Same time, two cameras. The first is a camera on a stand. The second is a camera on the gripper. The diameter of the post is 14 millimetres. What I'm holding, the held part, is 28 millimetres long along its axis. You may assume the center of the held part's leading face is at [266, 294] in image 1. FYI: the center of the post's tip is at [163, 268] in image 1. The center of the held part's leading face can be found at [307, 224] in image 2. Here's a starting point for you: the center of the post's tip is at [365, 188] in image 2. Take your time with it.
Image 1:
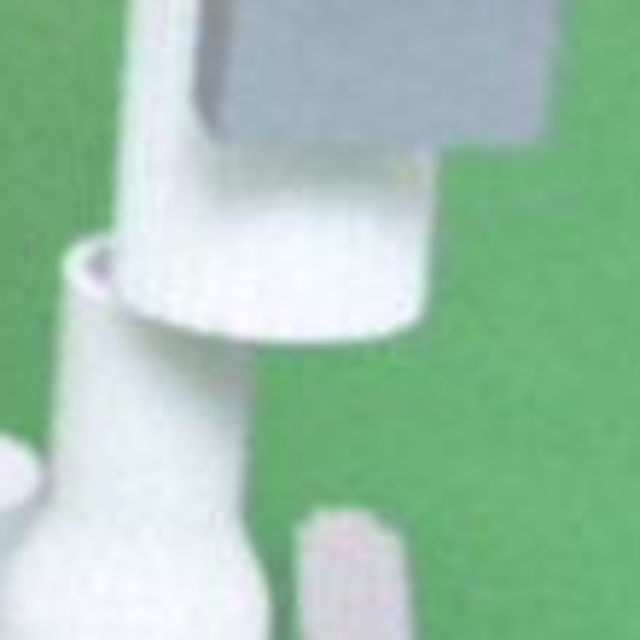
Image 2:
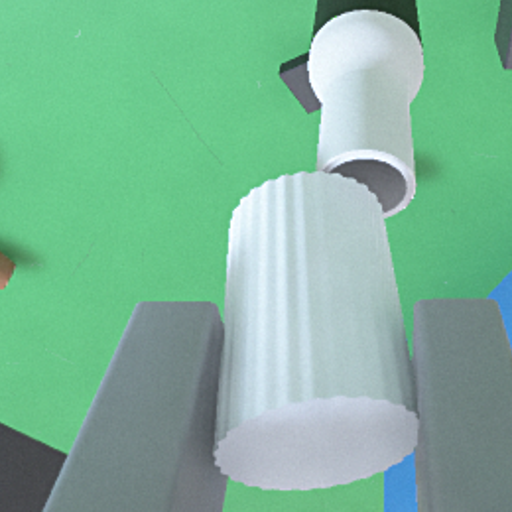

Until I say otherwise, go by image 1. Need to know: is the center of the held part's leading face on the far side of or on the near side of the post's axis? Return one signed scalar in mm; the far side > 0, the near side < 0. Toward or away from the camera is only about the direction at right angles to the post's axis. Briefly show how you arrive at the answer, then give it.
Image 1: leading end at [266, 294], post at [163, 268]
Image 2: leading end at [307, 224], post at [365, 188]
Let g be the gap along the axis, d the offset away from image 1's camera, and s the offset to the right in image 1
s ≈ 7.3 mm
In image 1 it looks -1.1 mm out along the axis: 0.92 g + 0.39 d - 0.01 s = -1.1
In image 2 it looks -8.0 mm across the axis (right is positive): 0.97 d - 0.22 s = -8.0
Solving: g = 1.7 mm, d = -6.6 mm
Final answer: -6.6
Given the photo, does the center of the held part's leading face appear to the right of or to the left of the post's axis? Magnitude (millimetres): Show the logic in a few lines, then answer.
Leading end at [266, 294], post at [163, 268]
Gap along the axis ≈ 1.6 mm
Pushed straight on, it lands at [263, 315]
Its miss has a component of 104.2 px right
Scale that way ≈ 14.35 px/mm
Offset = 104.2 / 14.35 = 7.3 mm
Final answer: 7.3 mm right
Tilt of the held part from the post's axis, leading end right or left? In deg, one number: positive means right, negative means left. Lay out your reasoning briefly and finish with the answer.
Leading end at [266, 294]
10 mm back along its center line: [278, 150]
If it were straight, that would be at [280, 156]
The difference has a component of 1.7 px left
At about 14.87 px/mm, that's 1.7 / 14.87 = 0.1 mm
Its back end leans asin(0.1 / 10) = 1° that way, so its leading end points right
Final answer: 1
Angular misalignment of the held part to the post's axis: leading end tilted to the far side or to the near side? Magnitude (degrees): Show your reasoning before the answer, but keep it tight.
If it were straight, the held part would be seen about 67° from end-on
It's seen about 75° from end-on
Its back end leans 75 - 67 = 8° to the far side, so its leading end points to the near side
Final answer: 8° to the near side
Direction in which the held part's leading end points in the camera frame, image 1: [-0.07, 0.92, 0.38]
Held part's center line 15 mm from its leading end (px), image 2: [314, 327]
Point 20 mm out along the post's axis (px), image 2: [364, 328]
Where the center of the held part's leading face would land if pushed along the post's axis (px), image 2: [308, 215]
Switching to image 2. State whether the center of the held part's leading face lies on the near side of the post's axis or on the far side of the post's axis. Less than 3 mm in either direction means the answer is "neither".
Far side
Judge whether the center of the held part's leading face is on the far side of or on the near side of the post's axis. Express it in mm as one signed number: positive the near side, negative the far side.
-6.1
